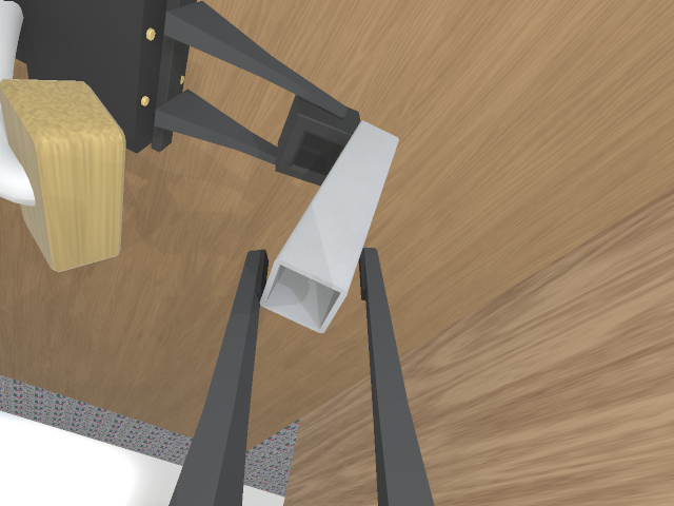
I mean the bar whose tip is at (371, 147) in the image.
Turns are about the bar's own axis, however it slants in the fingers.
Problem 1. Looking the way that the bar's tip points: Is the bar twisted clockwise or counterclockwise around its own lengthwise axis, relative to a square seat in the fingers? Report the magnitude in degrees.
Clockwise, 22°
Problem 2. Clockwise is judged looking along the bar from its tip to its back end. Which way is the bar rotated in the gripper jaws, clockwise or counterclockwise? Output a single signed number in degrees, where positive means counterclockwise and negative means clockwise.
22
